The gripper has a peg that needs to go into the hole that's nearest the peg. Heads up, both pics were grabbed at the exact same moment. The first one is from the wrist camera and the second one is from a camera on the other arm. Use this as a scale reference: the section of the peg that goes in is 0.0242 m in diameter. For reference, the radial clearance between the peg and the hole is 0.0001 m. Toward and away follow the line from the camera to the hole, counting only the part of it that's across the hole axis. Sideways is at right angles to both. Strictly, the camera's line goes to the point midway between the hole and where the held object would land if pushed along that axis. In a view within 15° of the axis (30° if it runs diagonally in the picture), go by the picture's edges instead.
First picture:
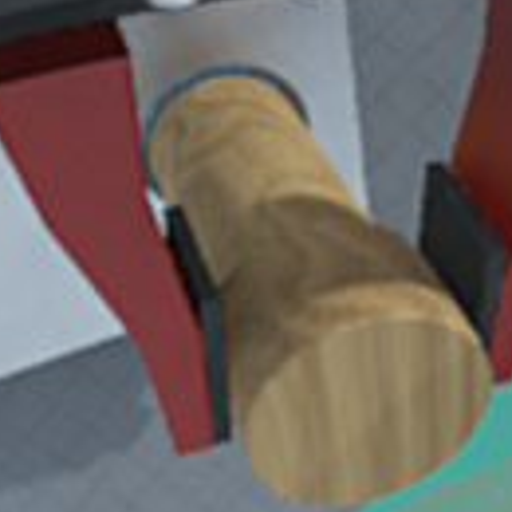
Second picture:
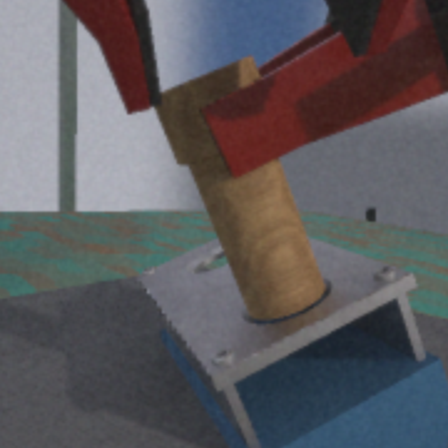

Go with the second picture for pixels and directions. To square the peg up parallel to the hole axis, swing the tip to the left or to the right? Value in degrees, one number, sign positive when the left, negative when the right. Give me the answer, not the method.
0
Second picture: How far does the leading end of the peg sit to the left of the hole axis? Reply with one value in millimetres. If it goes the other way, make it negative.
0.0
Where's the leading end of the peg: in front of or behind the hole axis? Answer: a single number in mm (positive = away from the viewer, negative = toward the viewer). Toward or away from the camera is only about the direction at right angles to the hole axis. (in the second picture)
0.1
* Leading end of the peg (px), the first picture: [224, 143]
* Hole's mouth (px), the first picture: [224, 142]
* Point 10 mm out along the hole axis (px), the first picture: [240, 170]
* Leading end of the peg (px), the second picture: [286, 298]
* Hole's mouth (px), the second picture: [286, 299]
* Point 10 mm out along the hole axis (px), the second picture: [275, 269]
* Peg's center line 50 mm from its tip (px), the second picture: [225, 140]
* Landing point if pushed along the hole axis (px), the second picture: [286, 299]
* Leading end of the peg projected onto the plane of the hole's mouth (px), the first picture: [224, 142]
